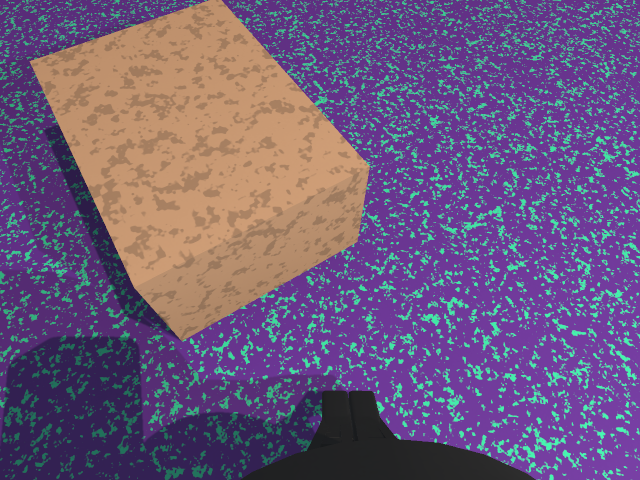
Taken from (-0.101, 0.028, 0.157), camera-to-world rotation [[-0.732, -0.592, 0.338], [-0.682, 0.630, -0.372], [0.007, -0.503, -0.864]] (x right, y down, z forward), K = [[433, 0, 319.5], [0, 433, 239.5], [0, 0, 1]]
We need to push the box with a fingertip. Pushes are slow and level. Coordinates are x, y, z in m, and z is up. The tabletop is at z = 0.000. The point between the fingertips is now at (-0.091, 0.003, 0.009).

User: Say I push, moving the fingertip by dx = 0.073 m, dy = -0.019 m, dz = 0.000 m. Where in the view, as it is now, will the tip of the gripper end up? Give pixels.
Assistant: (239, 234)

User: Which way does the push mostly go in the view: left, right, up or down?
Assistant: up

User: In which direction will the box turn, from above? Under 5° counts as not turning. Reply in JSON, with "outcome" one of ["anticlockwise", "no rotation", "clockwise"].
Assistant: {"outcome": "no rotation"}

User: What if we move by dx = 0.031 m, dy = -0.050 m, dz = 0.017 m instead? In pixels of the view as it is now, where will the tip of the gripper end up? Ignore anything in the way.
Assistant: (376, 224)

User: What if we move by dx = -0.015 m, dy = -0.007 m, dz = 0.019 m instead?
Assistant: (408, 412)

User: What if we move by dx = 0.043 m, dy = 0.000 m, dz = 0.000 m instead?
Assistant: (256, 316)

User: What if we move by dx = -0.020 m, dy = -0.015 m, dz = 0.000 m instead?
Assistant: (425, 414)
